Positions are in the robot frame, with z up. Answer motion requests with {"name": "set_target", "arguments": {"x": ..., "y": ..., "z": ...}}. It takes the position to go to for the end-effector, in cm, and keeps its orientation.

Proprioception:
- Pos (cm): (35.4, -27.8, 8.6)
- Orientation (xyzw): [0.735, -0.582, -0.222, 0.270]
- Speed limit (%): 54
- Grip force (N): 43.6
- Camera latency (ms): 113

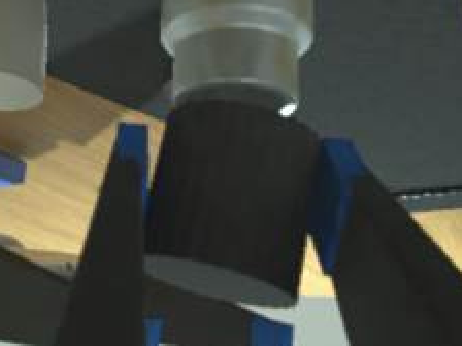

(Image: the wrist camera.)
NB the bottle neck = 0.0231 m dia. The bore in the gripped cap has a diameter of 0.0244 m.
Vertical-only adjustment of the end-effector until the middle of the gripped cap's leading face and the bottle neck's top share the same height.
{"name": "set_target", "arguments": {"x": 35.4, "y": -27.8, "z": 8.2}}
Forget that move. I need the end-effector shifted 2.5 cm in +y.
{"name": "set_target", "arguments": {"x": 35.4, "y": -25.3, "z": 8.6}}
